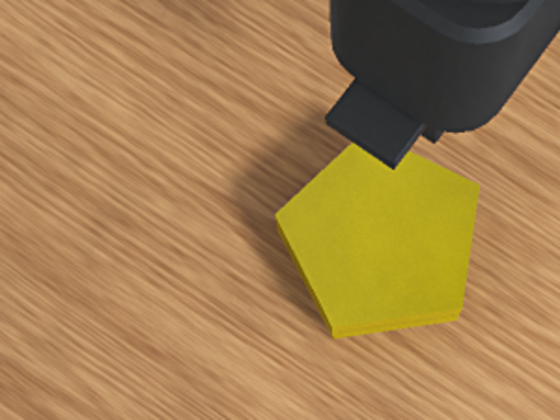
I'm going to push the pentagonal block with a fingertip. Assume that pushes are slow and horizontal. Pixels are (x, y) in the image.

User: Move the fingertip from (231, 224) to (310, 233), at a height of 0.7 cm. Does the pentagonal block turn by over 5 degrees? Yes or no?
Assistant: No
